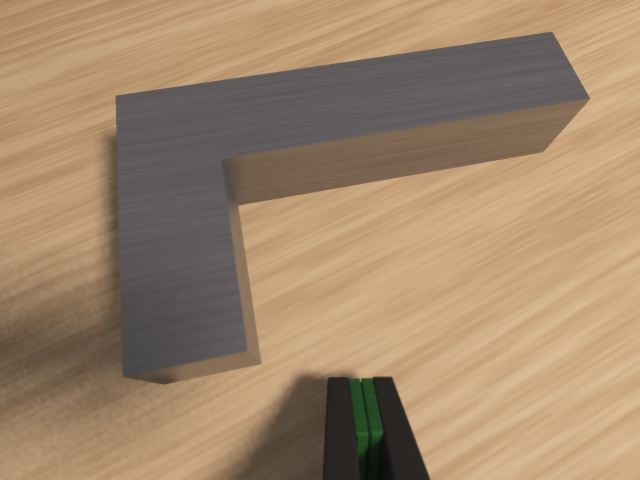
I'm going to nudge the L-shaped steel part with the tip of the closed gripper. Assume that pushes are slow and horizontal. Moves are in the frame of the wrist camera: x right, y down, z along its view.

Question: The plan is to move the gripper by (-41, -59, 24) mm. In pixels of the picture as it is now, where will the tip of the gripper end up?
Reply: (202, 161)

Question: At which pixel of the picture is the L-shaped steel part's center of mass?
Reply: (312, 162)

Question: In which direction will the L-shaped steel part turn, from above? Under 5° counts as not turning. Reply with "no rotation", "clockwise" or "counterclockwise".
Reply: clockwise

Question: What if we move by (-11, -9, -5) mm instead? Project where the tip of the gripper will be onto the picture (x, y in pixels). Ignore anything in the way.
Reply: (307, 375)

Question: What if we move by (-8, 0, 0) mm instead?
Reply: (320, 409)

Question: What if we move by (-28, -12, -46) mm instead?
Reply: (139, 467)
